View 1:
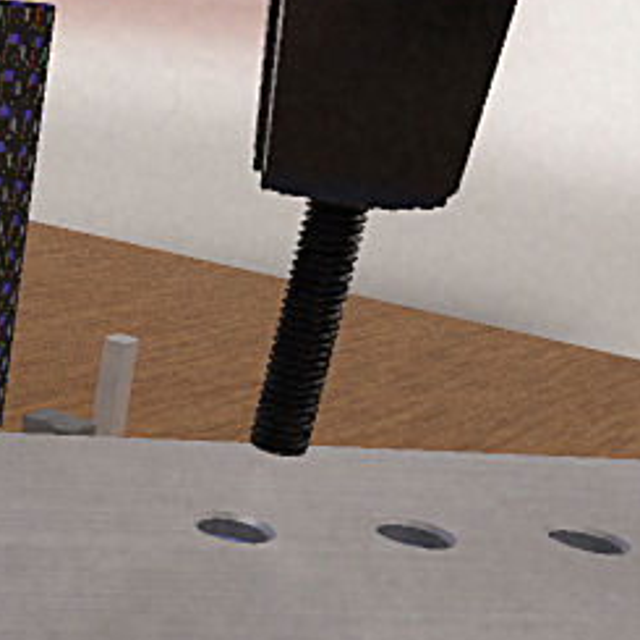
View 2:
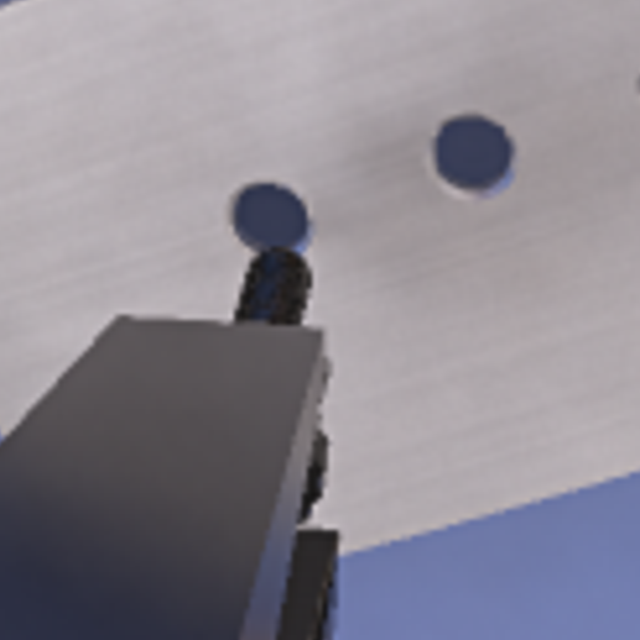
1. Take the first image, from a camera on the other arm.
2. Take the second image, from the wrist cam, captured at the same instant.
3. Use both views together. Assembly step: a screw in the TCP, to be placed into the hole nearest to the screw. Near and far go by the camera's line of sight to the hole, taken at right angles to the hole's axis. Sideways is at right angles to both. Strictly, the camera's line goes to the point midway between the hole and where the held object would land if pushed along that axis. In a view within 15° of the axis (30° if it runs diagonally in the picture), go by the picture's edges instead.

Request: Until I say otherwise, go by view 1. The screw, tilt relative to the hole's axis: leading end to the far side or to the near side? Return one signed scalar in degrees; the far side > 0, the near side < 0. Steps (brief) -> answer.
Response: If it were straight, the screw would be seen about 73° from end-on
It's seen about 70° from end-on
Its back end leans 73 - 70 = 3° to the near side, so its leading end points to the far side
Answer: 3
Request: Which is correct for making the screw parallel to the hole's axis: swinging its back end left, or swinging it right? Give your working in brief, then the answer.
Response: Leading end at (277, 446)
20 mm back along its center line: (325, 254)
If it were straight, that would be at (317, 250)
The difference has a component of 8.7 px right
At about 10.93 px/mm, that's 8.7 / 10.93 = 0.8 mm
Its back end leans asin(0.8 / 20) = 2° that way, so its leading end points left
Answer: Left
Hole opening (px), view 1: (233, 526)
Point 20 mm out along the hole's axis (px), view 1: (269, 341)
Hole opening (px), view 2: (268, 223)
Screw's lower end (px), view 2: (280, 274)
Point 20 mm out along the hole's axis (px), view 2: (227, 324)
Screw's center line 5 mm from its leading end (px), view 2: (272, 303)
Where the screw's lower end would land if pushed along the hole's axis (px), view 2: (297, 228)
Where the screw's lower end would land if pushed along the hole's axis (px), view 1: (259, 532)
